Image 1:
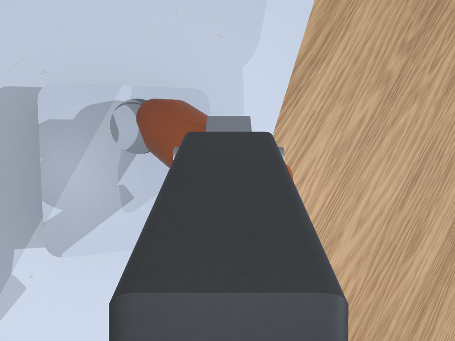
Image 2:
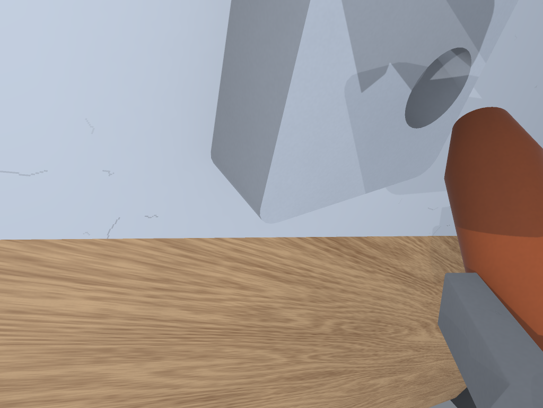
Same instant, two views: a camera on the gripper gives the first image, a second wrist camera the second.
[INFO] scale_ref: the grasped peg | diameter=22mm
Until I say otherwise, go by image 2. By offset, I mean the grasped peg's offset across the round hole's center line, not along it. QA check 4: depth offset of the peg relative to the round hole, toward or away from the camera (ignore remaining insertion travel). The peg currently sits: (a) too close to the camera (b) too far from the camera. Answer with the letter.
b
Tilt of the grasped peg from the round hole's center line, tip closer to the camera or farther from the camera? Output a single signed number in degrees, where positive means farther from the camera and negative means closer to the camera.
20
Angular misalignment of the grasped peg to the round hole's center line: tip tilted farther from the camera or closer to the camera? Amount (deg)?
Farther, 20°
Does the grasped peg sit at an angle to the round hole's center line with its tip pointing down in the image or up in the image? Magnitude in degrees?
Up, 29°
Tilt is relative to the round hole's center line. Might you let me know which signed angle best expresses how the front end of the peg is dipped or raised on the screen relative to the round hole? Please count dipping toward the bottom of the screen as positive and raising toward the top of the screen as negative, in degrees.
-29°
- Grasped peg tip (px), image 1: (152, 115)
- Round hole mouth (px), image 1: (138, 126)
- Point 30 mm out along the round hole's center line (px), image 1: (153, 117)
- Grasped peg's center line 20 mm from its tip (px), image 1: (181, 136)
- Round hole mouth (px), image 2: (438, 90)
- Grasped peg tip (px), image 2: (480, 125)
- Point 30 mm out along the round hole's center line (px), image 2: (540, 156)
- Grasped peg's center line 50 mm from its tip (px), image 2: (539, 327)
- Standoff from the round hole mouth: 13.2 mm
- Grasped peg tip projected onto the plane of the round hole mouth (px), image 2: (440, 99)
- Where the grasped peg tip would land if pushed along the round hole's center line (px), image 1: (145, 119)
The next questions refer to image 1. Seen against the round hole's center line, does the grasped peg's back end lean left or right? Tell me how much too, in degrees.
Right, 20°
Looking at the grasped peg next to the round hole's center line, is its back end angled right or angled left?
Right
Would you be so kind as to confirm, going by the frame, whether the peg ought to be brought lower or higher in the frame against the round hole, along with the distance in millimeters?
Lower, 2.9 mm
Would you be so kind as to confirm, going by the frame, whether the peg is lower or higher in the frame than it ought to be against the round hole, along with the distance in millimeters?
Higher, 2.9 mm
